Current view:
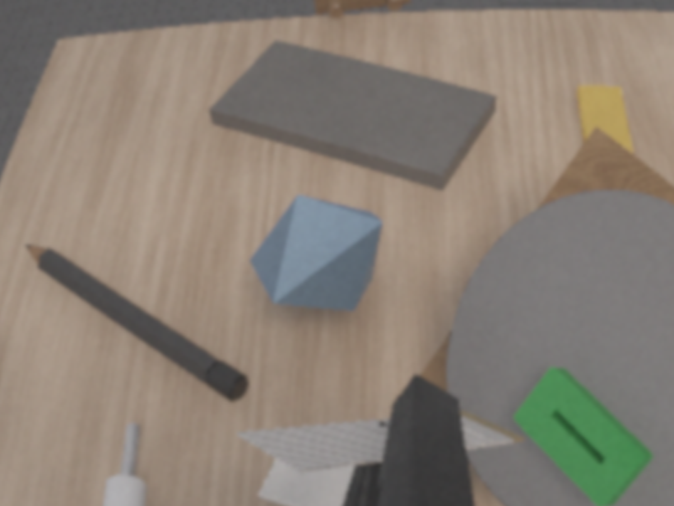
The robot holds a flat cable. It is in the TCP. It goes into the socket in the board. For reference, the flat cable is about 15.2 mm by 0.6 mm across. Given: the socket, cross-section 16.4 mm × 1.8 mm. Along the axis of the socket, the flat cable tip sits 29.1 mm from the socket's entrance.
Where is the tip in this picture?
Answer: (494, 425)

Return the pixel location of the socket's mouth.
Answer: (576, 436)

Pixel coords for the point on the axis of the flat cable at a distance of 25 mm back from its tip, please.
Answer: (411, 435)

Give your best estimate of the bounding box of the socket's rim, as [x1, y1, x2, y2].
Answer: [549, 409, 604, 464]

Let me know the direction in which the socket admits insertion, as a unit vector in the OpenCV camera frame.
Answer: [0.55, 0.05, 0.83]

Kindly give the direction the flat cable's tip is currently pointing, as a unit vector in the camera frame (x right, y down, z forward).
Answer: [0.60, -0.01, 0.80]

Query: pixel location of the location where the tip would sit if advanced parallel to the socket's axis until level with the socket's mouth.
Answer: (564, 424)

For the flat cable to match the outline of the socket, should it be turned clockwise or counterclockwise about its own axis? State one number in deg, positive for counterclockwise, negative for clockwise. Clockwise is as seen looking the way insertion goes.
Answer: -21.4

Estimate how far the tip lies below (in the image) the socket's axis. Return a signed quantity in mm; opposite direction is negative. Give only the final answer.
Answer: -3

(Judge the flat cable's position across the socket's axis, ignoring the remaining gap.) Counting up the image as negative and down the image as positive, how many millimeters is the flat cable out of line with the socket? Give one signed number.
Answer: -3 mm

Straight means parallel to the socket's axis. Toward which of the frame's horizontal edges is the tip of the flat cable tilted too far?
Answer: Toward the top edge

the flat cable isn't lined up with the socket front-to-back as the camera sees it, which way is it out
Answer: back, away from the camera

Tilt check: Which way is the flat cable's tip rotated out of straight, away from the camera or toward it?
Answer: The tip is rotated 3.3° toward the camera.

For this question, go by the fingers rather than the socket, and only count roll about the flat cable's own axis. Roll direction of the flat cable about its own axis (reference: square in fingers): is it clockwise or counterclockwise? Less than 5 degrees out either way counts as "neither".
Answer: counterclockwise
